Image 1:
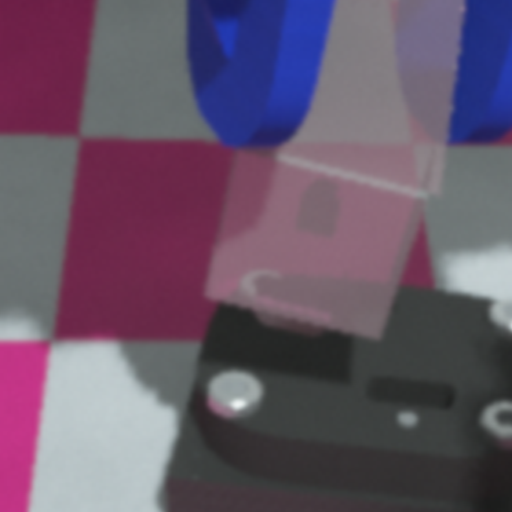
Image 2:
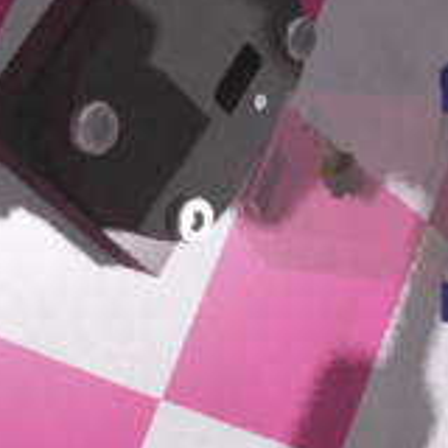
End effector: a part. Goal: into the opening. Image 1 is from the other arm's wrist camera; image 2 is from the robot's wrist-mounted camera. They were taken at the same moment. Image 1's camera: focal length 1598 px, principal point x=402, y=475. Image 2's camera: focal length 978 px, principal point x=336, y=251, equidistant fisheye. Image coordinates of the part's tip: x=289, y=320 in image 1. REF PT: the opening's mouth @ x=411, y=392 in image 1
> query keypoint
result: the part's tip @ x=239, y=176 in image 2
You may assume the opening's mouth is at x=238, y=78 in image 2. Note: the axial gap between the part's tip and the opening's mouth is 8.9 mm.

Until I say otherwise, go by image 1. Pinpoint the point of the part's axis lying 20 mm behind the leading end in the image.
x=326, y=187

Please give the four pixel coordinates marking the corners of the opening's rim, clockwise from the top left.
x=369, y=374, x=456, y=384, x=453, y=410, x=365, y=400

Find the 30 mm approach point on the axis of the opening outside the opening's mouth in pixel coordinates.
x=433, y=163

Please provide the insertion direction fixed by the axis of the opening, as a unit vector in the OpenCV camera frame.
[-0.07, 0.74, 0.67]

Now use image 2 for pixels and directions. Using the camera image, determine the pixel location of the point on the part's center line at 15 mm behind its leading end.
x=350, y=184

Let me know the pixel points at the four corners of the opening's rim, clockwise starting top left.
x=247, y=38, x=265, y=60, x=230, y=118, x=210, y=96

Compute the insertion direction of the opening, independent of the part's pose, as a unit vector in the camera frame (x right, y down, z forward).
[-0.77, -0.18, 0.61]

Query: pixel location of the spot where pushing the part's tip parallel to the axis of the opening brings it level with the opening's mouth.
x=191, y=168

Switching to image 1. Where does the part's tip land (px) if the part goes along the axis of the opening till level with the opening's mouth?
x=287, y=383

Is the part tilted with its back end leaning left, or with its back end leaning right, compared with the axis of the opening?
Right

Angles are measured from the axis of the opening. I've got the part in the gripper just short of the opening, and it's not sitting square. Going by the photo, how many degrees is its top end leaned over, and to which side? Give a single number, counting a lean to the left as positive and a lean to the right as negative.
-10°

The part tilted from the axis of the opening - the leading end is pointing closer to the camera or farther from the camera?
Farther

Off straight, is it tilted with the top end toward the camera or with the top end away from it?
Top toward

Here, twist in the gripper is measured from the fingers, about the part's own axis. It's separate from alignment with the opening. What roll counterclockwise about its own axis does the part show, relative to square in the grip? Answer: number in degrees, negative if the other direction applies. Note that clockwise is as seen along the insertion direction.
-29

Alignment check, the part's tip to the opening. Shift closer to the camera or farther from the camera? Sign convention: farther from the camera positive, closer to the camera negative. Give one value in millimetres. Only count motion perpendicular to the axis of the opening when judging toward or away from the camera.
0.0

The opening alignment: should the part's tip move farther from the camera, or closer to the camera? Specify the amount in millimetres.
0.0 mm

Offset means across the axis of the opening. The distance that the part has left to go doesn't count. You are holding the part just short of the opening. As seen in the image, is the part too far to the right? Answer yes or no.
No

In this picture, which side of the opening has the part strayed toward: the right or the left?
It has strayed toward the left.
